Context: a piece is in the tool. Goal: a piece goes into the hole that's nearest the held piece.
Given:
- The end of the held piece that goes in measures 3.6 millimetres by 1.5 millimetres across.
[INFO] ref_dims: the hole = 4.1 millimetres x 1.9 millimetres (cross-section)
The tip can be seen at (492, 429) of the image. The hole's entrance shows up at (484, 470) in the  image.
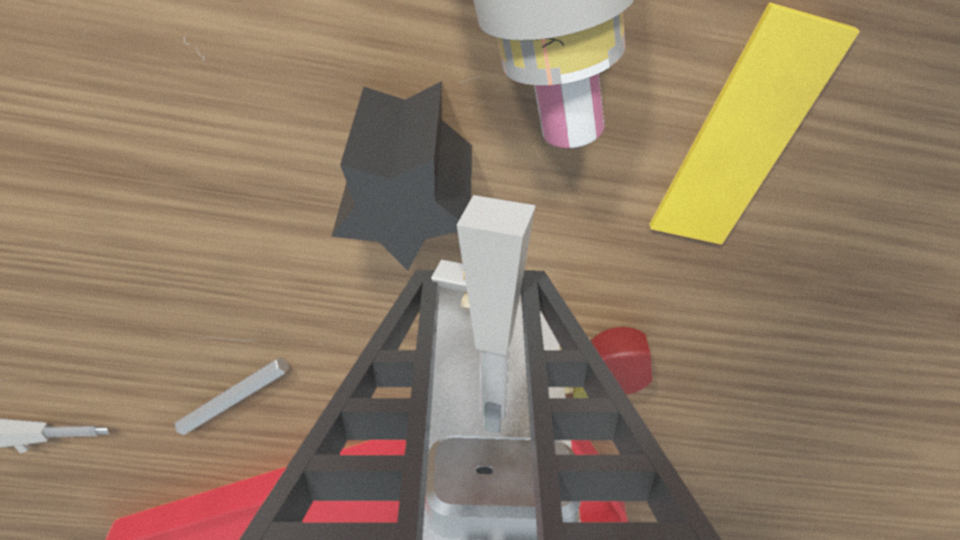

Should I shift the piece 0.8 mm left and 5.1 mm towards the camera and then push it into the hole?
No. That move goes the wrong way. Tilt the piece's back end 3.2° right, pivoting on its tip. Turn it 16.7° counterclockwise, as seen from its back end. Shift the piece 0.8 mm left and 5.1 mm away from the camera. Then push it straight in.
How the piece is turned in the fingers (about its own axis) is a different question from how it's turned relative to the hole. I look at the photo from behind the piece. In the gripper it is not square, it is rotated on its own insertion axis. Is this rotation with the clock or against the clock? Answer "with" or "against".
with
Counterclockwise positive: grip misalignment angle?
-16.7°
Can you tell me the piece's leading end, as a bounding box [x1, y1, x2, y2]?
[484, 425, 500, 433]
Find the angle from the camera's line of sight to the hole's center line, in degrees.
32.1°
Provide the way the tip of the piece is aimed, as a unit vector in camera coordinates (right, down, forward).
[0.00, 0.77, 0.64]
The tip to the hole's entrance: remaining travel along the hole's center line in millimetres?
24.6 mm
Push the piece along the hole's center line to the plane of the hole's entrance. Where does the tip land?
(486, 488)
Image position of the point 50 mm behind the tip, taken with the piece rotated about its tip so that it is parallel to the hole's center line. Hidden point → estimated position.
(512, 255)
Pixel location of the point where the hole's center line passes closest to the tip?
(491, 410)
